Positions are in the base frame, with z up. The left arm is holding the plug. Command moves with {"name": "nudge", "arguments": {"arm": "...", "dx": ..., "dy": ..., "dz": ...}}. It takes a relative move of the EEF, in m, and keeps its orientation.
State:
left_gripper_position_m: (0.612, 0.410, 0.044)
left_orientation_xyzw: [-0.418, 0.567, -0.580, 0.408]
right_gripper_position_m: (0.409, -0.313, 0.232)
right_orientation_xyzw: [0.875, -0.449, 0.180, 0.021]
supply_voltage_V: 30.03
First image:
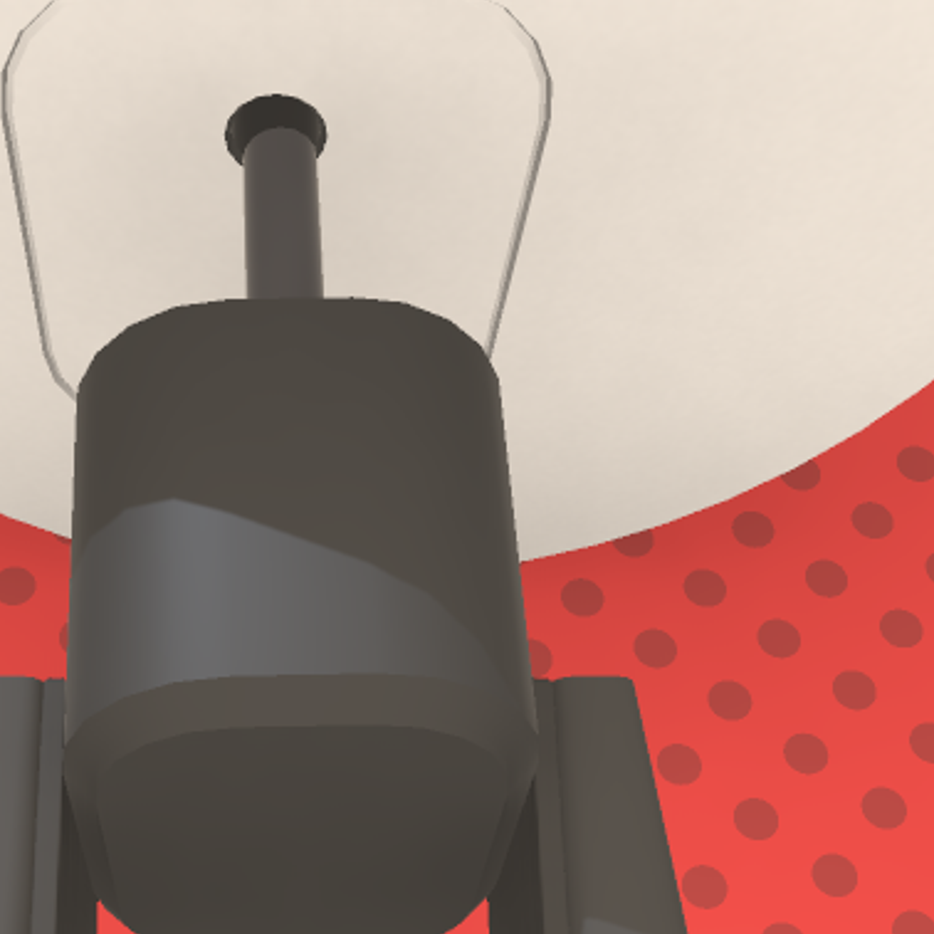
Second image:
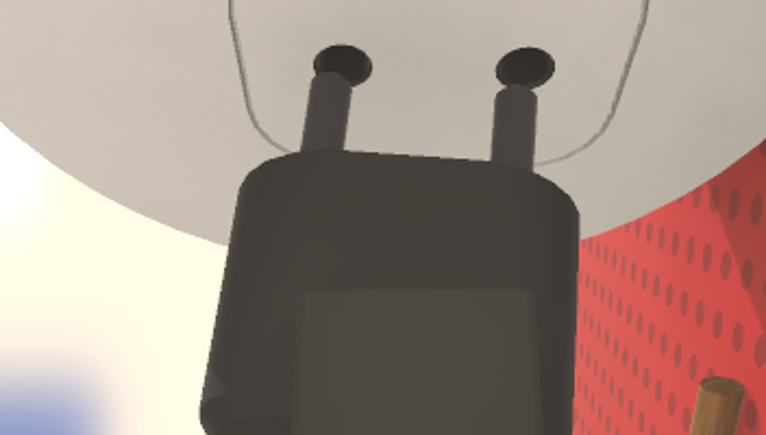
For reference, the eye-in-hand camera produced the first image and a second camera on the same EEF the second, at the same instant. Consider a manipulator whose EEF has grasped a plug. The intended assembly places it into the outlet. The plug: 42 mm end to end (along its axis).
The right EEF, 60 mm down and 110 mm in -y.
{"name": "nudge", "arguments": {"arm": "right", "dx": 0.000, "dy": -0.110, "dz": -0.060}}
